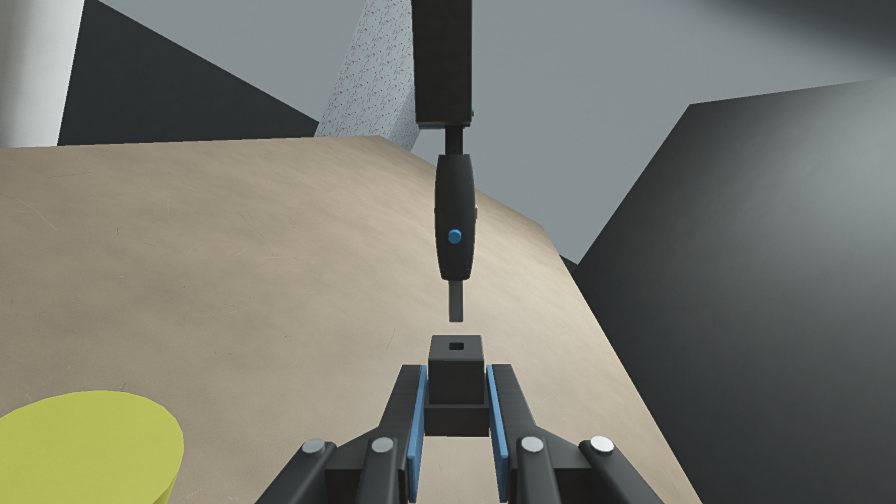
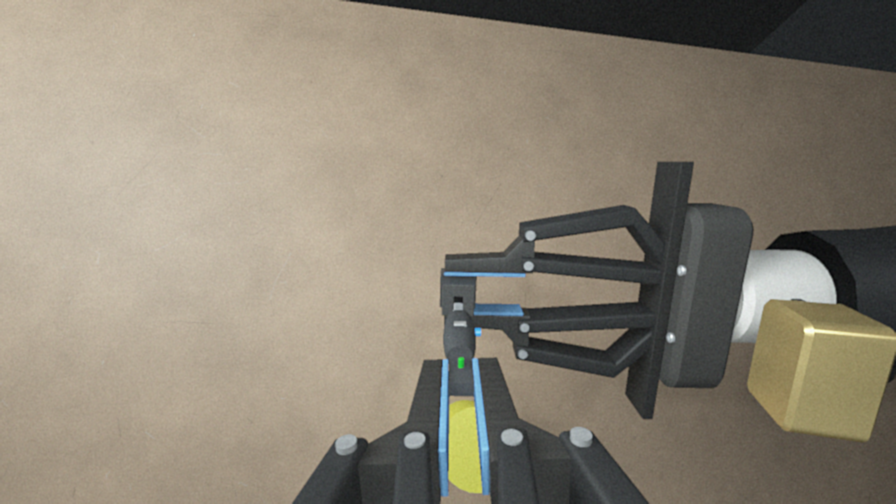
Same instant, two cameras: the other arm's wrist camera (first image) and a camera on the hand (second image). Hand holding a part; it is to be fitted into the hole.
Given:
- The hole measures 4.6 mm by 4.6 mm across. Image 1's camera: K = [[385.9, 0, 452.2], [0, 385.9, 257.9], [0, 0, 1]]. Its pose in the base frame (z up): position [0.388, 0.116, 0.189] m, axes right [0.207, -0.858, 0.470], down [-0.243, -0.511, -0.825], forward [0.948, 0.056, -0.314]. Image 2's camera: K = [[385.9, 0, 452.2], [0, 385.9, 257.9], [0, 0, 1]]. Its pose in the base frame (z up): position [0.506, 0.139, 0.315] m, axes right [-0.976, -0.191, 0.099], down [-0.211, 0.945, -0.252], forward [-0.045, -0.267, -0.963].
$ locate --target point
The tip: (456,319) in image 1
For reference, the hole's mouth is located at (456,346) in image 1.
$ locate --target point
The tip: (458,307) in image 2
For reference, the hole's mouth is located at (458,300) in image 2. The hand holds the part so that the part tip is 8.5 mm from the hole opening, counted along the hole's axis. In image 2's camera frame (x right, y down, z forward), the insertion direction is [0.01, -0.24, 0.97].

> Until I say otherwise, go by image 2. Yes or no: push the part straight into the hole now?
Yes. It's lined up and straight, so slide it straight in.
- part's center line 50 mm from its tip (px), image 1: (454,140)
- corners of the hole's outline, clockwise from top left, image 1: (448,342), (464,342), (464,349), (448,349)
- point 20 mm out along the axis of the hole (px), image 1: (455,282)
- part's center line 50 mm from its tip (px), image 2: (460,362)
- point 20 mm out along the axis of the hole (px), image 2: (458,317)
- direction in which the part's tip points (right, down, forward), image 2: [0.00, -0.25, 0.97]
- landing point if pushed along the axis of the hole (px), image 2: (458,300)
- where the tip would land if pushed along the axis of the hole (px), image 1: (456,346)
